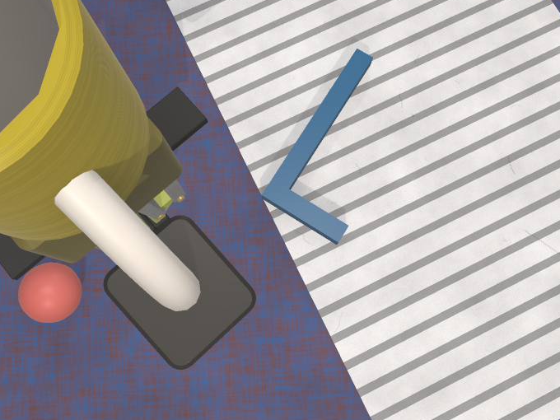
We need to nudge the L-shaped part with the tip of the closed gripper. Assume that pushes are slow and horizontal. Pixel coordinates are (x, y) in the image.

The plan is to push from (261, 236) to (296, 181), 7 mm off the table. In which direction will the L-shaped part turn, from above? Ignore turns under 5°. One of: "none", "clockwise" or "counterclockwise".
none
